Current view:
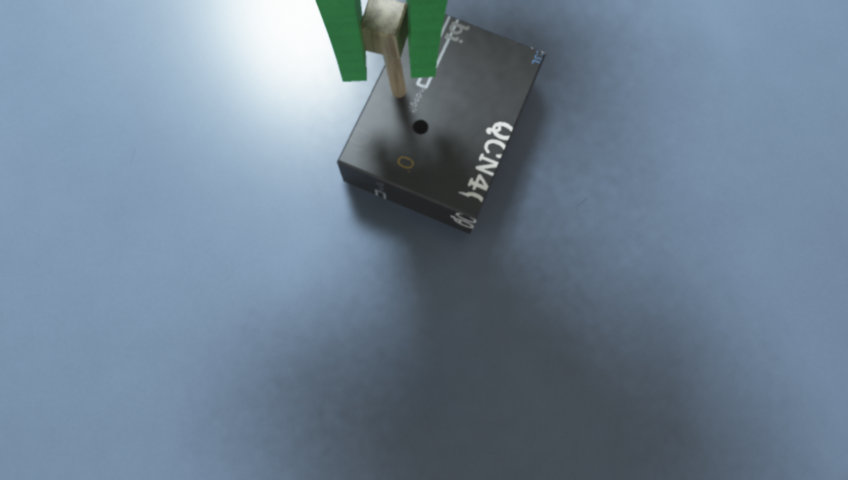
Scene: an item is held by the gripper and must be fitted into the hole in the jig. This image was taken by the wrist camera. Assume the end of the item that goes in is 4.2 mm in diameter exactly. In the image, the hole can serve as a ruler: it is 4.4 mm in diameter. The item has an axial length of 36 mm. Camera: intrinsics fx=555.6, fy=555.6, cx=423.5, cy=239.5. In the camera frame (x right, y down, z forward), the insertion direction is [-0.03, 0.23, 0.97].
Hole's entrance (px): [420, 126]
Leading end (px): [399, 90]
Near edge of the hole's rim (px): [420, 134]
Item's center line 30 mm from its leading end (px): [385, 30]
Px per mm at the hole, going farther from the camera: 3.3
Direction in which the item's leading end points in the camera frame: [0.06, 0.19, 0.98]

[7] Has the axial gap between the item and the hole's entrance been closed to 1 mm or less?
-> Yes
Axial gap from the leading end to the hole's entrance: 0.3 mm
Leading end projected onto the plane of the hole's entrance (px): [399, 91]

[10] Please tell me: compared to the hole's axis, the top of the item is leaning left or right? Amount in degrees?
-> Left, 5°

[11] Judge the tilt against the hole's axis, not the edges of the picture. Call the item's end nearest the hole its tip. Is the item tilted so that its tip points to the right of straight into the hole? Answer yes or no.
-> yes

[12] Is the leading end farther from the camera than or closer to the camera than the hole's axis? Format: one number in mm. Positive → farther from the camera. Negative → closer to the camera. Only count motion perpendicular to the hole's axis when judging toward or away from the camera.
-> 10.8

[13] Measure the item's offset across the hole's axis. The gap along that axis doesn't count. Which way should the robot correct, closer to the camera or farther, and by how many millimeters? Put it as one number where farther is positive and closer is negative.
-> -10.8 mm

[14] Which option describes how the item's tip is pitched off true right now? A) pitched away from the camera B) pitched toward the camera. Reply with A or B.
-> A
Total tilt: 5°
